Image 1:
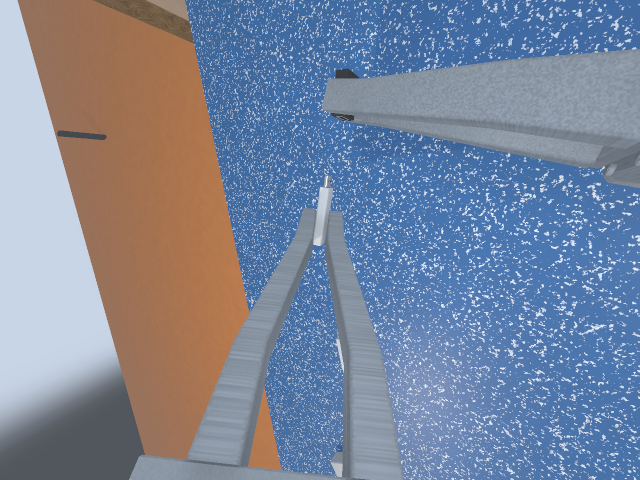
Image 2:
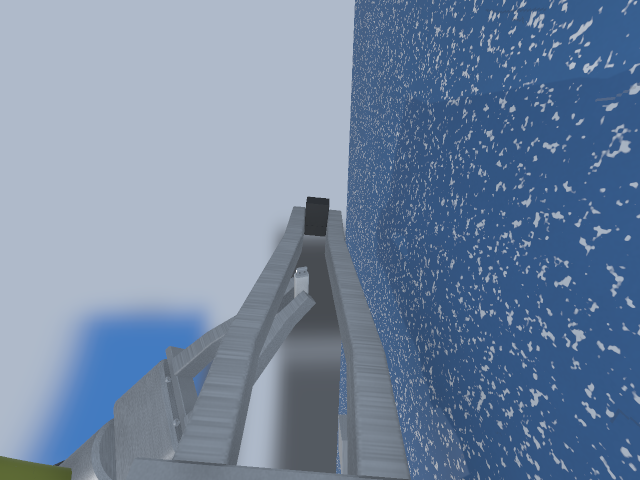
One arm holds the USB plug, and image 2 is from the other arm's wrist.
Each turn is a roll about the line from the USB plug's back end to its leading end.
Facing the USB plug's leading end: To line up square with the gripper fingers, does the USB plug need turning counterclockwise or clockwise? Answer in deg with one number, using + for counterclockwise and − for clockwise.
17

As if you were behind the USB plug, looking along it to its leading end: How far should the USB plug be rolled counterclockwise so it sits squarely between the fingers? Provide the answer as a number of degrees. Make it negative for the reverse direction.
-17

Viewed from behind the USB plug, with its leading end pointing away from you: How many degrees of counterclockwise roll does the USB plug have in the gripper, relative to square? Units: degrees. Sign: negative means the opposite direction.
17
